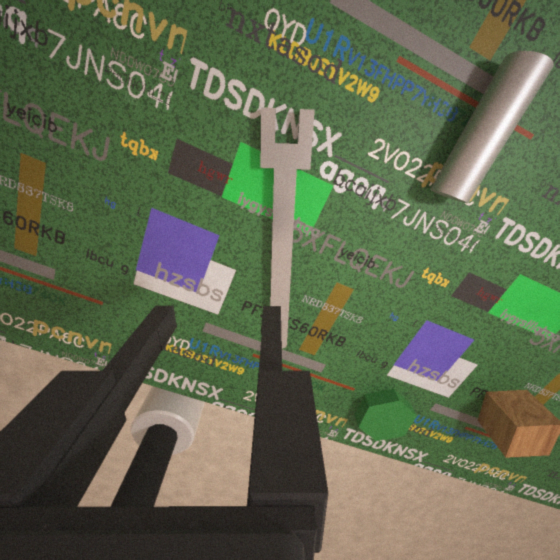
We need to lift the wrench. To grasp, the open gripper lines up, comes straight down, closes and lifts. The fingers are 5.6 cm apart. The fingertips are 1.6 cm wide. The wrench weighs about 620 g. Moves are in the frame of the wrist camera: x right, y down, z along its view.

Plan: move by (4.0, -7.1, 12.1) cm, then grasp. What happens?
It's held firmly, and lifts cleanly.

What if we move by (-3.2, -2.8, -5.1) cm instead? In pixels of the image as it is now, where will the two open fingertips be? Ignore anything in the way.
(64, 269) and (187, 270)

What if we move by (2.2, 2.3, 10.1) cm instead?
(234, 326) and (291, 326)
